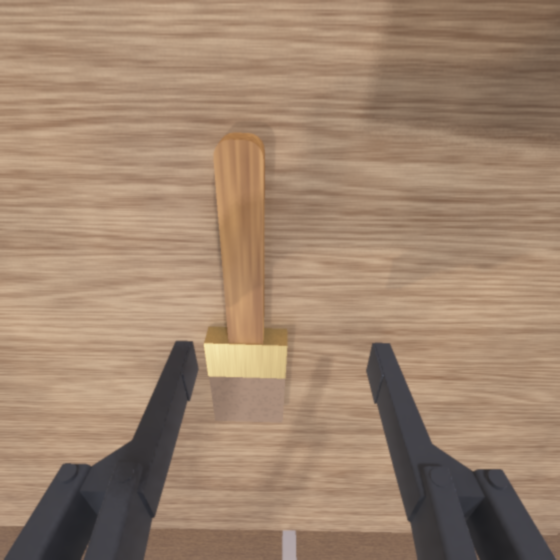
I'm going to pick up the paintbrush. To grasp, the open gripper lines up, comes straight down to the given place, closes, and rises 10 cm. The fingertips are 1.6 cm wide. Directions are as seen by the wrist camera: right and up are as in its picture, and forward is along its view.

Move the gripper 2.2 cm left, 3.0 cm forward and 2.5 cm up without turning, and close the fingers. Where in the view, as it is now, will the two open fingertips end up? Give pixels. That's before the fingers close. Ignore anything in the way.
[168, 291] and [308, 292]

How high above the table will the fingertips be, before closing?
0.4 cm

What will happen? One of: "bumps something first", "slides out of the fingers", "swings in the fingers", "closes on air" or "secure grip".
secure grip

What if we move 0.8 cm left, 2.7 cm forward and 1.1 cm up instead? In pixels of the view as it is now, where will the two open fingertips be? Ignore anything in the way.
[192, 319] and [336, 320]

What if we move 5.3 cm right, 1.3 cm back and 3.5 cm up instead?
[331, 267] and [522, 269]

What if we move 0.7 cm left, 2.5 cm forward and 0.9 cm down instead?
[195, 361] and [340, 363]

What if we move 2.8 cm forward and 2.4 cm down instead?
[210, 391] and [353, 393]

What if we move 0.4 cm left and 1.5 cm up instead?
[185, 318] and [357, 320]
